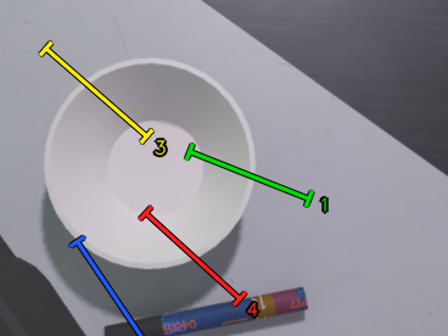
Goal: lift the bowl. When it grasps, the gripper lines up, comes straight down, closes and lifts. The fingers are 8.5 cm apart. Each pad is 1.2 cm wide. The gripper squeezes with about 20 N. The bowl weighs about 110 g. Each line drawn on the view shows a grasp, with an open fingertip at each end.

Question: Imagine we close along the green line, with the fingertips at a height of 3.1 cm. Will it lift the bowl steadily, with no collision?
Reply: No
